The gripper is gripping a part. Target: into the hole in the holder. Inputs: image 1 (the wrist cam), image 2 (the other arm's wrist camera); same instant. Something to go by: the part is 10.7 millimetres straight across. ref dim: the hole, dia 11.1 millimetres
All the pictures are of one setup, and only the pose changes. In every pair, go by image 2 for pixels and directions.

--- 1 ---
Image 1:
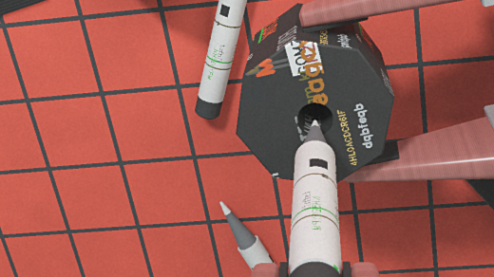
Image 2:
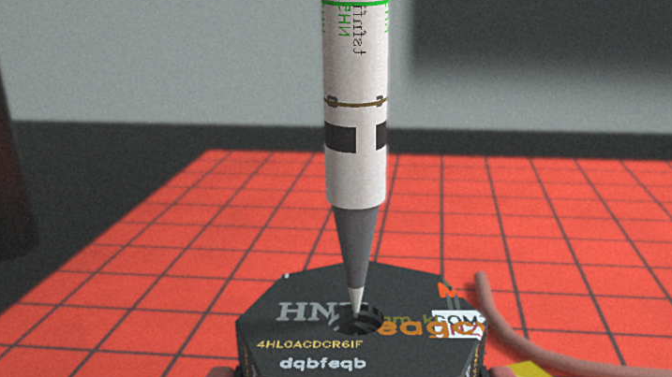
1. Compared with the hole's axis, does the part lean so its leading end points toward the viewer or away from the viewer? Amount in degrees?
0°
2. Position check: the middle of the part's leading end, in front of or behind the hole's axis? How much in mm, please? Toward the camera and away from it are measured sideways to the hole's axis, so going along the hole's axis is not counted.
0.0 mm

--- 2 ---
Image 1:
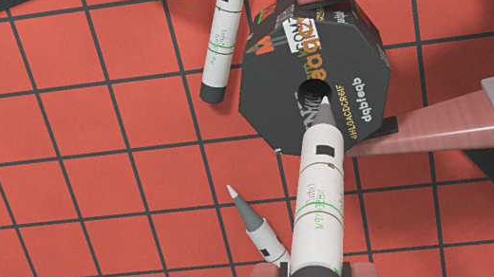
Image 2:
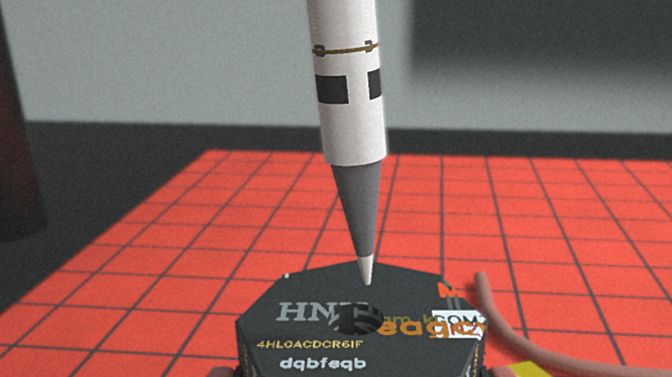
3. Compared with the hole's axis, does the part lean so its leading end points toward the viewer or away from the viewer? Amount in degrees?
toward, 4°
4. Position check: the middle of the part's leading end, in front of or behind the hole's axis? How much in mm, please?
in front, 3.9 mm

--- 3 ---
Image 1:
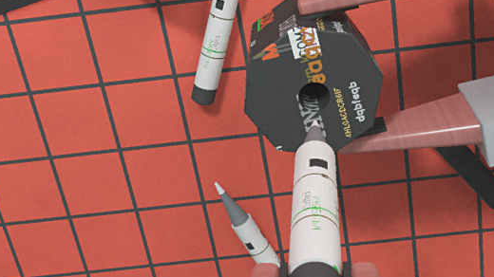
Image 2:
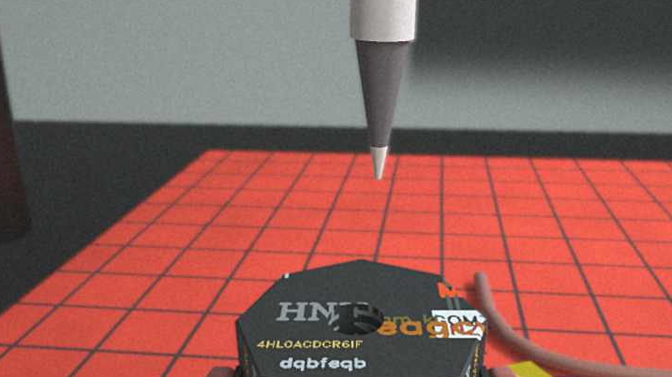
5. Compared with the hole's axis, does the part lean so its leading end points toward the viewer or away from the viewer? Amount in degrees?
toward, 4°
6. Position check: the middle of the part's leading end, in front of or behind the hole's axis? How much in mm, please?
behind, 1.0 mm
